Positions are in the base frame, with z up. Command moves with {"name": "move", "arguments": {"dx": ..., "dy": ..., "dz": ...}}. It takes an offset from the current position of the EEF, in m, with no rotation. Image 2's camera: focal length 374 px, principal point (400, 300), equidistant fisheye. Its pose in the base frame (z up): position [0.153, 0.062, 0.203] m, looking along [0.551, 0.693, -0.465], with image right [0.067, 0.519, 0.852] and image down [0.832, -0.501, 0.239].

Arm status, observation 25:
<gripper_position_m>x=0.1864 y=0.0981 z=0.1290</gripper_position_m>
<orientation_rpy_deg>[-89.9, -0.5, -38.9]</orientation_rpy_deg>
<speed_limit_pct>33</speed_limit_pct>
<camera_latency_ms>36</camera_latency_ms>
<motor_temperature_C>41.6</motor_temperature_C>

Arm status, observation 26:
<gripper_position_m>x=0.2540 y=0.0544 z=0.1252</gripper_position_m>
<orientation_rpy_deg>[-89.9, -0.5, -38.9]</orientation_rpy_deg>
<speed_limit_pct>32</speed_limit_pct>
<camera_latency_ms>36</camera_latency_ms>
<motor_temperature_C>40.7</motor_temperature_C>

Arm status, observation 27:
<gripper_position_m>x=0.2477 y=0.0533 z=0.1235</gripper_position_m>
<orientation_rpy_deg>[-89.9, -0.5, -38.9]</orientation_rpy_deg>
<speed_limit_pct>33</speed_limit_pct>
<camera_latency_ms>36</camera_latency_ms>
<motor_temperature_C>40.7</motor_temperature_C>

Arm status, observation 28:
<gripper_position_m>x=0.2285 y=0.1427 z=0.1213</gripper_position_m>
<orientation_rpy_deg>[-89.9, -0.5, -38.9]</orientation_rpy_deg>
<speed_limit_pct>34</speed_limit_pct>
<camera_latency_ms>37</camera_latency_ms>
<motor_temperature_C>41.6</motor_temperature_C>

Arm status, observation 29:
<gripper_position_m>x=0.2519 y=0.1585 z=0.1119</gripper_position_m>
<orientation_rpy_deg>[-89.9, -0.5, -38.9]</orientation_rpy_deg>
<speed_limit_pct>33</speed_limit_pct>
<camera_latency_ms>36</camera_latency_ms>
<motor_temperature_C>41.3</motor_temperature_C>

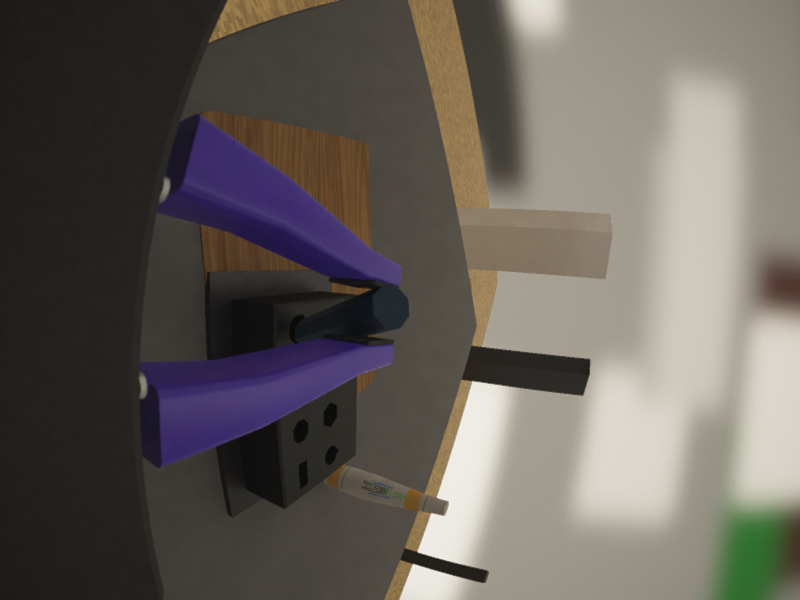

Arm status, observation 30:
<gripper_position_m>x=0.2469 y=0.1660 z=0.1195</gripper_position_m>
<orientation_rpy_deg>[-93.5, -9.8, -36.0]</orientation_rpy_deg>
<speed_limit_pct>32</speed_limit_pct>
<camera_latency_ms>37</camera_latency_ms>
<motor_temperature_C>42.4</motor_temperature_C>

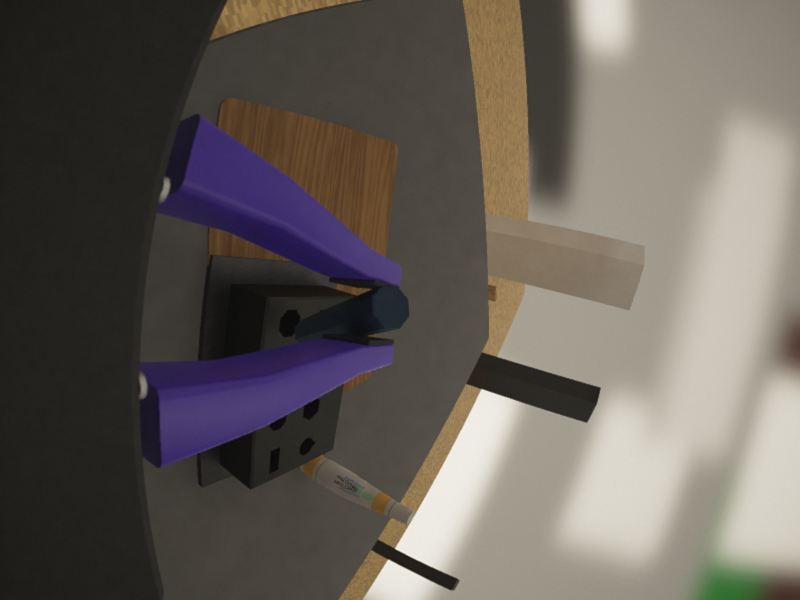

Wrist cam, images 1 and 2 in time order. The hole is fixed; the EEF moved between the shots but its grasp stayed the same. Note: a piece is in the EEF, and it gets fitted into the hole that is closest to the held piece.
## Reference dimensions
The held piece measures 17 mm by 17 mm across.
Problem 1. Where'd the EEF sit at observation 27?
x=0.2477 y=0.0533 z=0.1235
